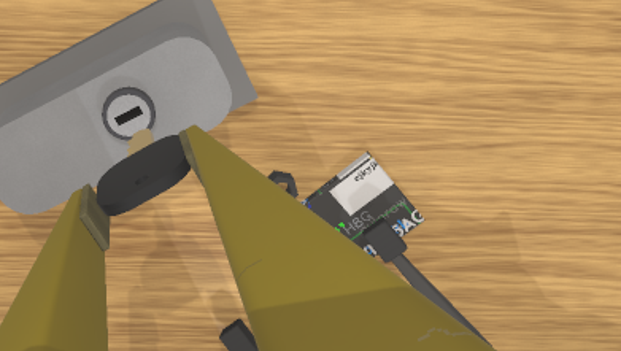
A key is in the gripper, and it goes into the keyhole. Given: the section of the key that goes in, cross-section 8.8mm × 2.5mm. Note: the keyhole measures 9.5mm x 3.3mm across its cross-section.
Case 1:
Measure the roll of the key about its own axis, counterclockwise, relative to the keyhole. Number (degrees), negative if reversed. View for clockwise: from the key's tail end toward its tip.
2
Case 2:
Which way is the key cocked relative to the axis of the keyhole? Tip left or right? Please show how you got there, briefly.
Tip at (138, 135)
30 mm back along its center line: (143, 170)
If it were straight, that would be at (138, 172)
The difference has a component of 4.3 px right
At about 3.67 px/mm, that's 4.3 / 3.67 = 1.2 mm
Its tail end leans asin(1.2 / 30) = 2° that way, so its tip points left
Answer: left
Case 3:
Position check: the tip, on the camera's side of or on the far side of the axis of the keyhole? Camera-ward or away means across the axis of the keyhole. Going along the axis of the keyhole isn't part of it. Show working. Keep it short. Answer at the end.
Tip at (138, 135), keyhole at (128, 115)
Gap along the axis ≈ 13.1 mm
Pushed straight in, it lands at (138, 122)
Its miss has a component of 6.4 px away from the camera
Scale that way ≈ 2.8 px/mm
Offset = 6.4 / 2.8 = 2.3 mm
Answer: far side
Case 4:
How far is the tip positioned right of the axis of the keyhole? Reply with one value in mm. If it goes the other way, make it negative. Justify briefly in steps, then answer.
Tip at (138, 135), keyhole at (128, 115)
Gap along the axis ≈ 13.1 mm
Pushed straight in, it lands at (138, 122)
Its miss has a component of 10.1 px right
Scale that way ≈ 2.95 px/mm
Offset = 10.1 / 2.95 = 3.4 mm
Answer: 3.4
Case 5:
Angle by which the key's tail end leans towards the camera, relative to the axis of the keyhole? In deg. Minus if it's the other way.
1
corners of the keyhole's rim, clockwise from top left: (114, 117), (138, 105), (143, 113), (118, 126)
